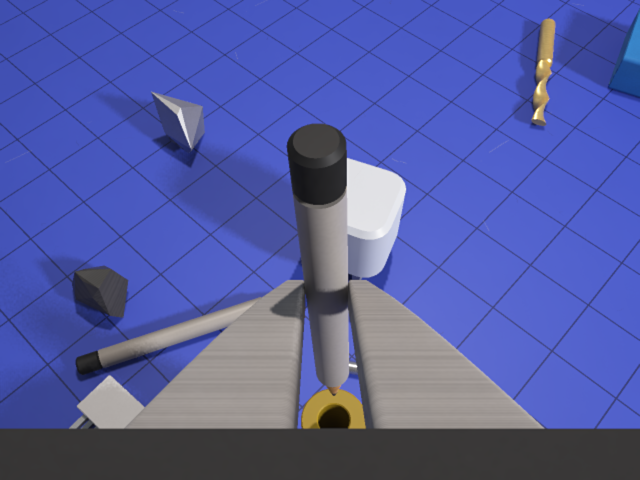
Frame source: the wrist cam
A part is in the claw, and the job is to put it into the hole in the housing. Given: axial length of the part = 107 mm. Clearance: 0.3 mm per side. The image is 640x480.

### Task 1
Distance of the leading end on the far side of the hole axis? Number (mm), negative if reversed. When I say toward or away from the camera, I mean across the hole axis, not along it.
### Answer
5
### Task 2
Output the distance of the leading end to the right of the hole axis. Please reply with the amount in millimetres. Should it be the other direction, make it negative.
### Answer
0
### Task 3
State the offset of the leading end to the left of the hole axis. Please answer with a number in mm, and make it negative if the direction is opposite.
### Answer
0
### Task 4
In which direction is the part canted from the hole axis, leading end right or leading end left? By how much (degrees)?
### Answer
right, 3 degrees
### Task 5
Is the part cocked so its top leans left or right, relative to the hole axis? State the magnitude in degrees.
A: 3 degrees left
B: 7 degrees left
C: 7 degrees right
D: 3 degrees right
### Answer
A
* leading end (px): (334, 394)
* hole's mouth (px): (333, 419)
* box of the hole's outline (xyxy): [317, 404, 349, 435]
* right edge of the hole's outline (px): (349, 420)
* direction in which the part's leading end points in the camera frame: [0.05, 0.55, 0.84]
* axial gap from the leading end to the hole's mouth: 7 mm
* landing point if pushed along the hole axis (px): (333, 402)
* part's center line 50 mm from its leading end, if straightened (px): (338, 317)
